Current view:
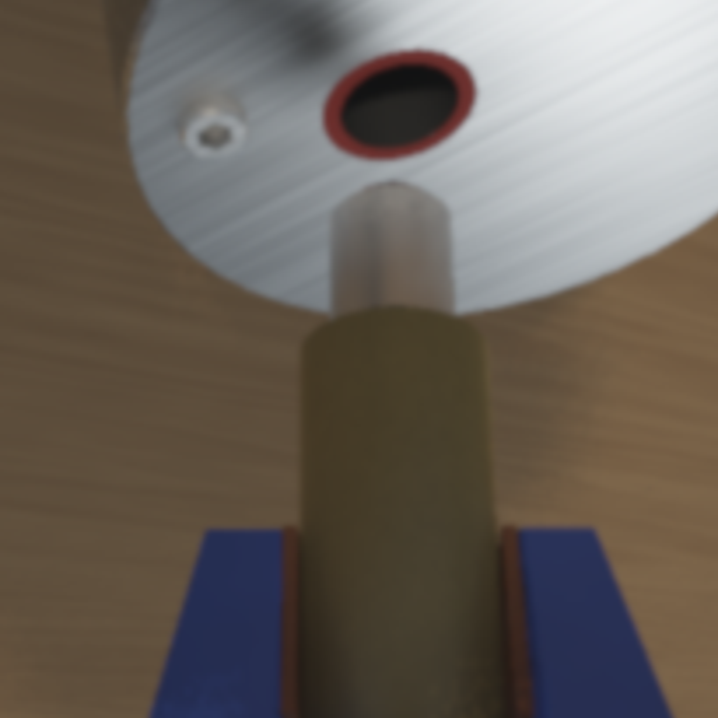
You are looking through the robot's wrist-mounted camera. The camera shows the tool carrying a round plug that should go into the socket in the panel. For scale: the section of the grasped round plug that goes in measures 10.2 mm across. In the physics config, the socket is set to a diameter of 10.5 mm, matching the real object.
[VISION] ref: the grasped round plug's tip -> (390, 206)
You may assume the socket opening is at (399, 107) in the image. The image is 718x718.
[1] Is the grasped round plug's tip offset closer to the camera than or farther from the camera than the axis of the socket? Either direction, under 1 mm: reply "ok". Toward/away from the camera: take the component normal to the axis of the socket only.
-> ok
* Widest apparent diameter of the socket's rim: 122 px
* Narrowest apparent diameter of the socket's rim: 81 px
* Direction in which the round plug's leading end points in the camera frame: [0.00, -0.94, 0.35]
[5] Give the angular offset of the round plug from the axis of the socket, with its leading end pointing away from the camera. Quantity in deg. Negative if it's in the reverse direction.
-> -2
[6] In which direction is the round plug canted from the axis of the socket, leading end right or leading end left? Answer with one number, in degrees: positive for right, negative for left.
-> +10
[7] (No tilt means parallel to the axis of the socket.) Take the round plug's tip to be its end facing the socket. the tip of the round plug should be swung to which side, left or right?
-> left
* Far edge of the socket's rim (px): (408, 145)
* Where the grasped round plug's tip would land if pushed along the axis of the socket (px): (369, 118)
